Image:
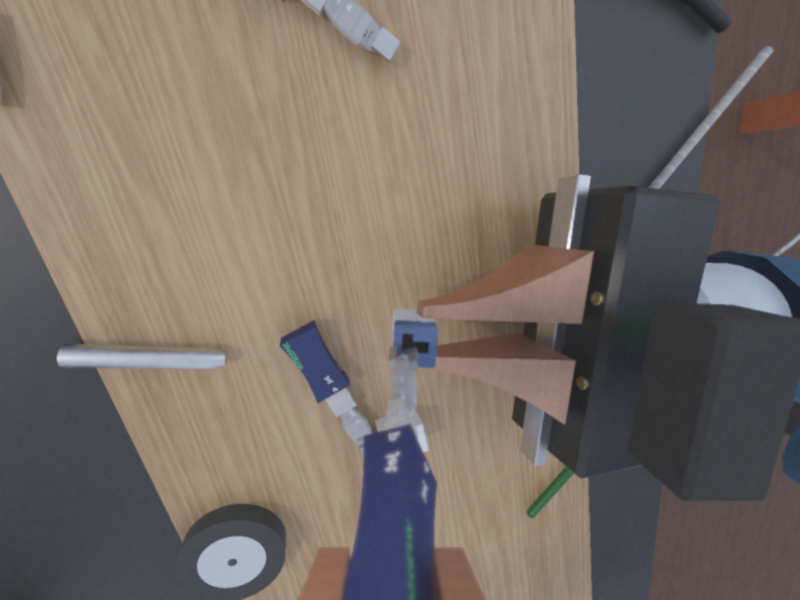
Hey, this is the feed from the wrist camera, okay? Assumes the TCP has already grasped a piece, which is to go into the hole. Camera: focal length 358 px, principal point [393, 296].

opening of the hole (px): [415, 347]
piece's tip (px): [405, 353]
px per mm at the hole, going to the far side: 2.8
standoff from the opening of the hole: 1.2 mm
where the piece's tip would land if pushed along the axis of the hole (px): [405, 352]
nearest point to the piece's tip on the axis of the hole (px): [415, 348]
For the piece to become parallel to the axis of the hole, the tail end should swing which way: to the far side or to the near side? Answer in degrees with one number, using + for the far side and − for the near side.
-10.1
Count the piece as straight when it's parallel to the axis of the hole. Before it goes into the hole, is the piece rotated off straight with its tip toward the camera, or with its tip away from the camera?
It's rotated with its tip toward the camera.
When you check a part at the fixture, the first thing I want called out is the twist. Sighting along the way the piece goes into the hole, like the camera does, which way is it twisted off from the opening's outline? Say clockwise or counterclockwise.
counterclockwise
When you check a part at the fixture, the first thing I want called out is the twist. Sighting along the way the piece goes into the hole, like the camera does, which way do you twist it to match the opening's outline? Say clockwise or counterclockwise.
clockwise
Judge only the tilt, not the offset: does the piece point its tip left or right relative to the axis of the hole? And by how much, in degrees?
right, 5.8 deg
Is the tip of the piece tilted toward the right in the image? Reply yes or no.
yes
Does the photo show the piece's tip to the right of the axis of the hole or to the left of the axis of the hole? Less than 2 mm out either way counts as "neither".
left
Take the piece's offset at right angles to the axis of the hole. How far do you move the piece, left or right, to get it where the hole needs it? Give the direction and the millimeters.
3.5 mm right
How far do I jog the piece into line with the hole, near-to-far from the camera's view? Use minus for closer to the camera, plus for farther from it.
-1.2 mm
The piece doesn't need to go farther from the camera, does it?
No, it doesn't.
